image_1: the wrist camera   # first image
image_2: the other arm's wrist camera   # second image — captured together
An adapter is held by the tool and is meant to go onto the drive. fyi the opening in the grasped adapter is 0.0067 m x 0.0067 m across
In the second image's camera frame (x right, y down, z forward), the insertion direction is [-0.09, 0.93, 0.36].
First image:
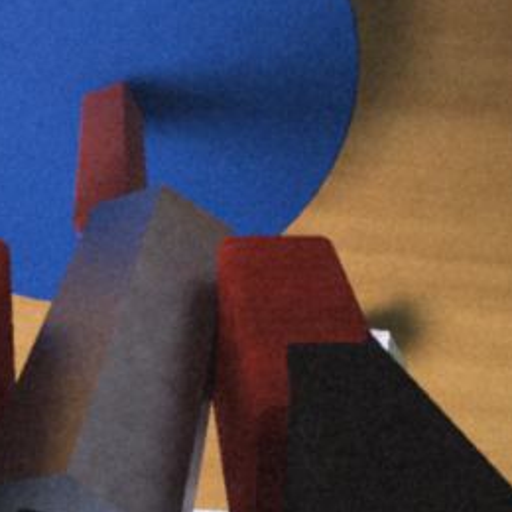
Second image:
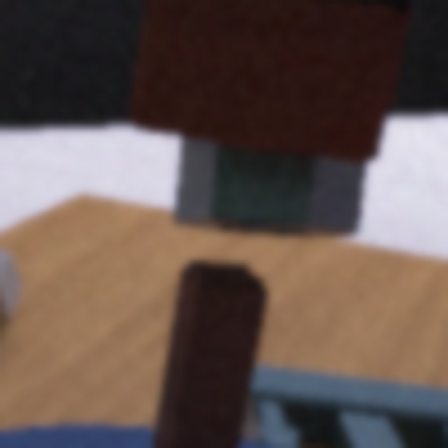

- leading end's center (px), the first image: [162, 247]
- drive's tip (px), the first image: [112, 241]
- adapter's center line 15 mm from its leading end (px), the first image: [121, 387]
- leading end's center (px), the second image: [264, 230]
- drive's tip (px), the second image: [226, 268]
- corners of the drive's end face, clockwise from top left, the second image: [189, 258], [247, 262], [265, 278], [204, 274]
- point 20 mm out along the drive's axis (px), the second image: [268, 29]
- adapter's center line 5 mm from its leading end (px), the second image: [270, 168]
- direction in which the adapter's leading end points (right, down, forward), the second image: [-0.09, 0.99, 0.07]
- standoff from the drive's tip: 4.7 mm
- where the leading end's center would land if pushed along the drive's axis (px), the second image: [253, 286]
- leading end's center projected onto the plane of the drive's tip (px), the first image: [159, 216]

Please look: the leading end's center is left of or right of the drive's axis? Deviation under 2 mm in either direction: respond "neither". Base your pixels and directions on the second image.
right

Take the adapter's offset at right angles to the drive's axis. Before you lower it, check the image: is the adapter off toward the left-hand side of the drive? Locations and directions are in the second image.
No

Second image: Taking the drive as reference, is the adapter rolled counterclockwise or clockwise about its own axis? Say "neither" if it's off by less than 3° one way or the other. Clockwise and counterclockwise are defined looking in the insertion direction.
clockwise

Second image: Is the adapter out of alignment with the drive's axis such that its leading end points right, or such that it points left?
right

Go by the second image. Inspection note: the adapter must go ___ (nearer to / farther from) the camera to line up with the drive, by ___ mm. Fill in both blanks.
Farther from, 4.9 mm

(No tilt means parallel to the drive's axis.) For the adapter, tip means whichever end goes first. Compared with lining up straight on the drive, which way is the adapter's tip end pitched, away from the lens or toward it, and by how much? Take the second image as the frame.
Toward the lens, 16.1°

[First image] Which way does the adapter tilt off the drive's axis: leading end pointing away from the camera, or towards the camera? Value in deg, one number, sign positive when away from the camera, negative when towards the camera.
-5.0

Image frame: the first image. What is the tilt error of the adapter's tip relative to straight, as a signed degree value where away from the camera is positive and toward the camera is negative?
-5.0°

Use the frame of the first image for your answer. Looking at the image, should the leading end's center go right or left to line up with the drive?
left

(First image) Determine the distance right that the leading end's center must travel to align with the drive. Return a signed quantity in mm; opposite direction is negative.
-4.8
